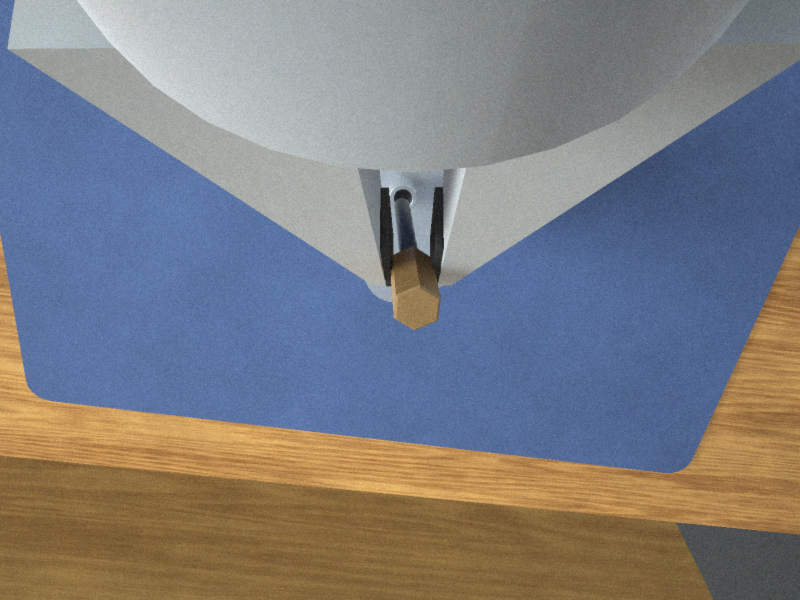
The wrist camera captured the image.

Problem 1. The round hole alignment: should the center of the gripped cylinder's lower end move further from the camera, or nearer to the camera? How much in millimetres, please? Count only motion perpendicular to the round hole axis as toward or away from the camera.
0.0 mm

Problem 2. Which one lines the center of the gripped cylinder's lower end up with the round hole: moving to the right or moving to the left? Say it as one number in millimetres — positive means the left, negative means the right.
-0.3

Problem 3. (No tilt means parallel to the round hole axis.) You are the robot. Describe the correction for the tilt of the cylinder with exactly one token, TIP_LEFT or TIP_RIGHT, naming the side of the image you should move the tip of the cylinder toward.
TIP_RIGHT
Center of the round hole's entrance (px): (403, 198)
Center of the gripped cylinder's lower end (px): (401, 205)
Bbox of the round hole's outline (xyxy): [393, 189, 412, 207]
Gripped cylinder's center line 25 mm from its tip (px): (405, 232)
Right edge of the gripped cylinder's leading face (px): (409, 205)
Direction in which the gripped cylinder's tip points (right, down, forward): [-0.04, -0.45, 0.89]
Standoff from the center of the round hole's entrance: 7.2 mm
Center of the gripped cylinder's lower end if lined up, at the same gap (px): (402, 205)
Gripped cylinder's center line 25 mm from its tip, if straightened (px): (400, 233)
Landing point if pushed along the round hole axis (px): (402, 198)
